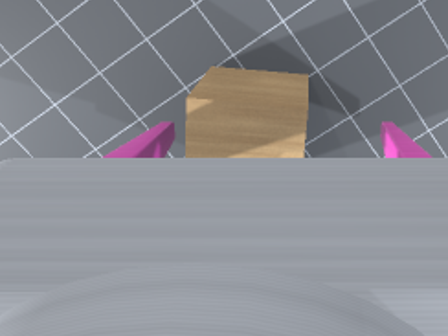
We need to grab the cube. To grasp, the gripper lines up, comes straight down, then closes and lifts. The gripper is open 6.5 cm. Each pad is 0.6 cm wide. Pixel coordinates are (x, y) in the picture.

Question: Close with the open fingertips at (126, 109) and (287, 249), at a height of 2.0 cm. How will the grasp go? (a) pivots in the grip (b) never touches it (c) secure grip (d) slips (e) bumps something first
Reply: d
